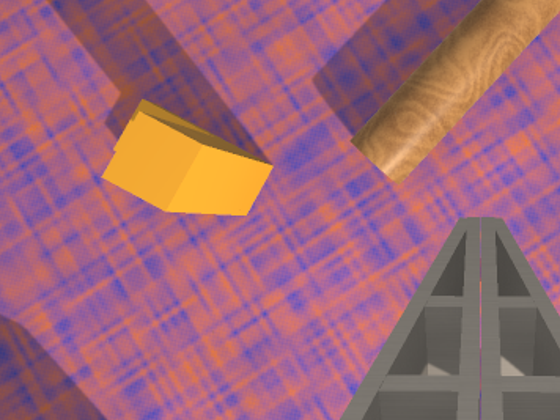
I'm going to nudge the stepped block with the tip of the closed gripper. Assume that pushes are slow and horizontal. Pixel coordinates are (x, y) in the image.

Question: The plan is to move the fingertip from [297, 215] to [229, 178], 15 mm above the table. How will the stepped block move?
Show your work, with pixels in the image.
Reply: In the image, it goes mostly left.
The center of mass is at [194, 165]. Projected to the push's height, it's at [210, 169].
The push's line passes through the center of mass.
Pushing left, through the center of mass, slides it with almost no turn.
Answer: It slides along with almost no turn.
